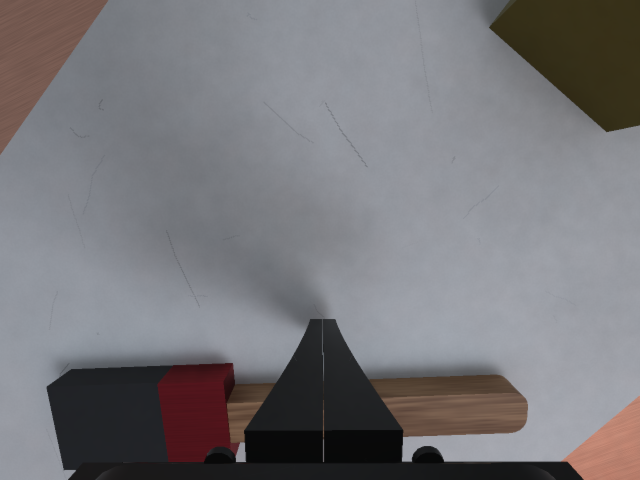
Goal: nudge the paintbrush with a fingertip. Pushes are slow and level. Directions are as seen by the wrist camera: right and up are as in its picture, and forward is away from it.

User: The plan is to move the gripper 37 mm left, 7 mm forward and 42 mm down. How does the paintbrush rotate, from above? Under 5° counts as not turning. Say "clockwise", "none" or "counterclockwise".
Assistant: none
